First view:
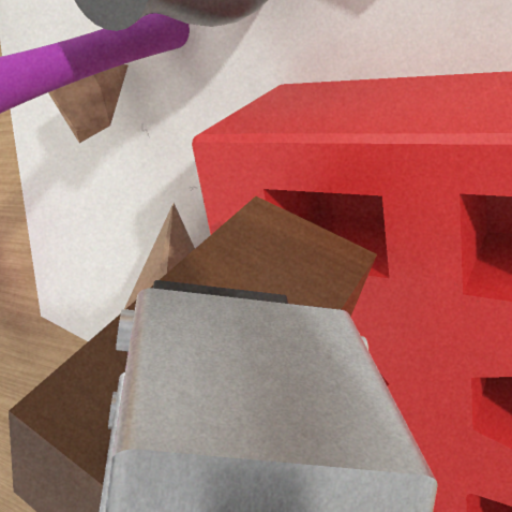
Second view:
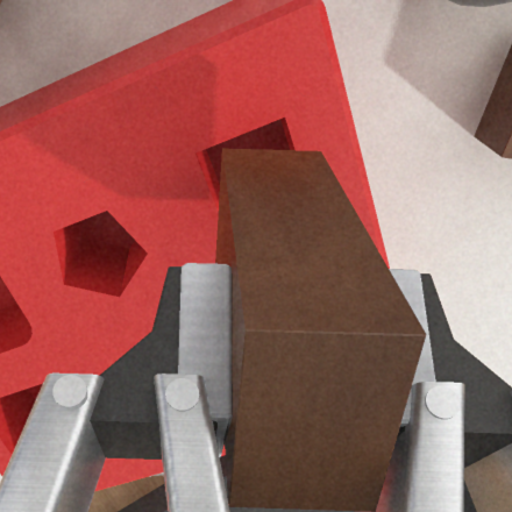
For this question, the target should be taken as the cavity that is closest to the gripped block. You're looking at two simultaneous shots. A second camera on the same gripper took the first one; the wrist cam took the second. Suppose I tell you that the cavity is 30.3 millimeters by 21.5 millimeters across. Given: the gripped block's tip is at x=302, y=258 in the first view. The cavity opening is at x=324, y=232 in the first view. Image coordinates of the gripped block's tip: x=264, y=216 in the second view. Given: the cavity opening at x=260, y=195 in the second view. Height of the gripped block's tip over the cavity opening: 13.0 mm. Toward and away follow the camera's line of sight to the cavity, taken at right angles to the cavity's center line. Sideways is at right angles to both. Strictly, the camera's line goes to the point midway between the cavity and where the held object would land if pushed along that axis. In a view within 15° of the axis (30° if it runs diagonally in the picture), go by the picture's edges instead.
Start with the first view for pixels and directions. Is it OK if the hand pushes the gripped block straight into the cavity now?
No. Twist the gripped block 23.5° counterclockwise, as seen from its back end. Then slide it straight in.

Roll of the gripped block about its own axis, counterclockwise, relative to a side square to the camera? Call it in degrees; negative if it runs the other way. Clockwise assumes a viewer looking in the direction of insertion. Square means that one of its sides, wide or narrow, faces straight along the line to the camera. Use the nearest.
16.8
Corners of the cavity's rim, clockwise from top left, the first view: x=263, y=188, x=382, y=195, x=389, y=278, x=275, y=262
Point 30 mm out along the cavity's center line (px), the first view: x=268, y=298
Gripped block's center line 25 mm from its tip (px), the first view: x=250, y=321
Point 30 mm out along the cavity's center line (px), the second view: x=273, y=248
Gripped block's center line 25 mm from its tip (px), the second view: x=277, y=266
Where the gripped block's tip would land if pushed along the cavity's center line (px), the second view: x=259, y=195
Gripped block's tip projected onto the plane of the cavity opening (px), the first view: x=324, y=232
